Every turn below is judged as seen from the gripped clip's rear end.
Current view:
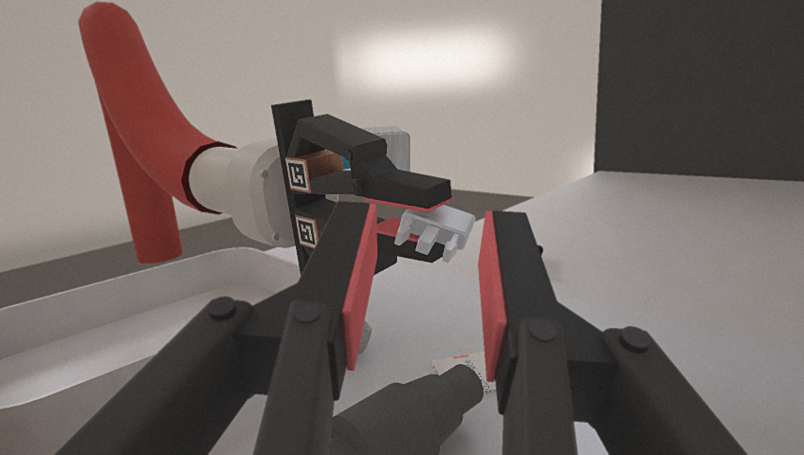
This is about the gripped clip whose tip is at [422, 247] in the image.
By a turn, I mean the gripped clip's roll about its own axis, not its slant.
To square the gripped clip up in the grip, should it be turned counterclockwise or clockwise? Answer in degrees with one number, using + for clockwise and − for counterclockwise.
19
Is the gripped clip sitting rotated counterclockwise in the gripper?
yes
